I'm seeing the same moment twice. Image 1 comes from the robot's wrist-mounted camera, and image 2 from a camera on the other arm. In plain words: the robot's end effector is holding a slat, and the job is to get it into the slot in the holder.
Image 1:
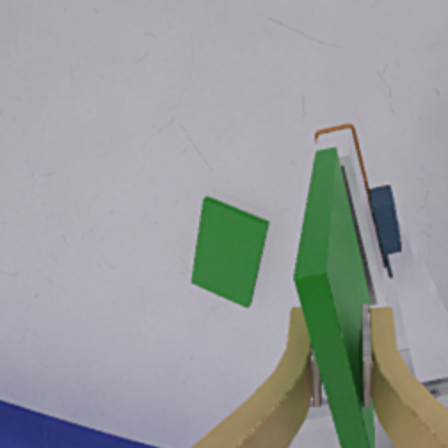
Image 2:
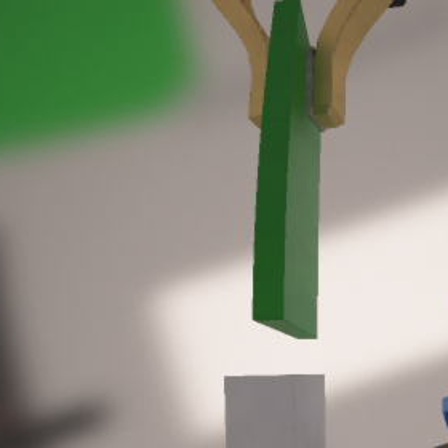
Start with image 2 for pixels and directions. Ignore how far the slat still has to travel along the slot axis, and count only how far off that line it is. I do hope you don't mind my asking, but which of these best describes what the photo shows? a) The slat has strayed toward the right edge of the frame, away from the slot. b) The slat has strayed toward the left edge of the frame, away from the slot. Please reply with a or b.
a
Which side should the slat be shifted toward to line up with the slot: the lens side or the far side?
the lens side
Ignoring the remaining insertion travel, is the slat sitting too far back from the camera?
Yes.
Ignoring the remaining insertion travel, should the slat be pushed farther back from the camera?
No.
